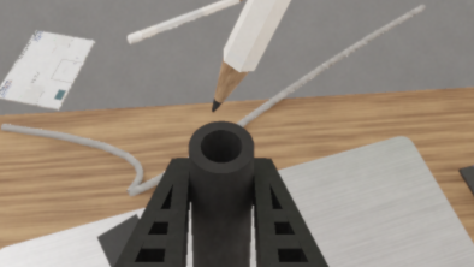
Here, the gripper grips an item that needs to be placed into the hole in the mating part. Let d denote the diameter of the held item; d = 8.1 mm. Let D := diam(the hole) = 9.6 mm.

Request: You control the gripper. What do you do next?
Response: Tilt the item's rear end 21.6° left and 3.0° towards the camera, pivoting on its leading end. Shift the item 1.9 mm right and 3.2 mm towards the camera. Then slide it straight in.

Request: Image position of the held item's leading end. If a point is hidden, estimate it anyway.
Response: (213, 111)

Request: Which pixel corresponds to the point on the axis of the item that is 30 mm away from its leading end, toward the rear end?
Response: (265, 6)

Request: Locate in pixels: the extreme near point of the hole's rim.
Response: (221, 162)

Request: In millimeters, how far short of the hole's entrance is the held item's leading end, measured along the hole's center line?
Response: 7.6 mm

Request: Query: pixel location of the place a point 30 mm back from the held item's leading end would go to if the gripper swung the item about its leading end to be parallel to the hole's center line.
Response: (212, 2)

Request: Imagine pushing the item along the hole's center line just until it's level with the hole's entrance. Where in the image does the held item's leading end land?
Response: (213, 135)
